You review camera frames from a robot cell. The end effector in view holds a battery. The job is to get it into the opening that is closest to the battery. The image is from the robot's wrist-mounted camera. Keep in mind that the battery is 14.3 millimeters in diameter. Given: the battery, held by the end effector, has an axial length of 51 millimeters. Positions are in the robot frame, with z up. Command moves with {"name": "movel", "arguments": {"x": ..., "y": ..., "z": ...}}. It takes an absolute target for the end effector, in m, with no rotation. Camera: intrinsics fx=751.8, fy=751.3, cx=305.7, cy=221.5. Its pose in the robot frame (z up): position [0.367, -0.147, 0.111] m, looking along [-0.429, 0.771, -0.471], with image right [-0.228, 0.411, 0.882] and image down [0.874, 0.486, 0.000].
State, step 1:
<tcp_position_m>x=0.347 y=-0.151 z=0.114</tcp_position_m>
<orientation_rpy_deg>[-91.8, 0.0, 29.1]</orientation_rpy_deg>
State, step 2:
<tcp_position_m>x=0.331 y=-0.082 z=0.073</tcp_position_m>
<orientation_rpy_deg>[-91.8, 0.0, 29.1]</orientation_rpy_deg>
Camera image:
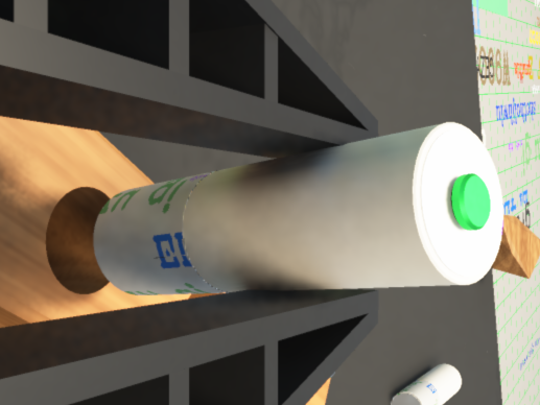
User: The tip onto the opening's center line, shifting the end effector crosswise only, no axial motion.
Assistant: {"name": "movel", "arguments": {"x": 0.332, "y": -0.083, "z": 0.073}}
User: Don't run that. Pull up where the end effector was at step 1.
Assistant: x=0.347 y=-0.151 z=0.114
